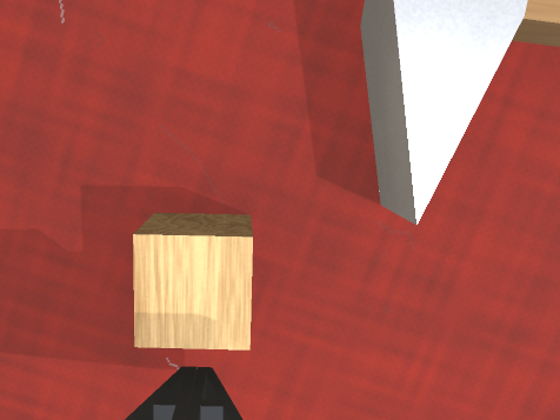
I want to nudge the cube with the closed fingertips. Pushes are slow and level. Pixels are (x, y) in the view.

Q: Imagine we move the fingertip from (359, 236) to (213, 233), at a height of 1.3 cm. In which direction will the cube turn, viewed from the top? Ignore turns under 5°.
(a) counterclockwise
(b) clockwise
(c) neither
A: a
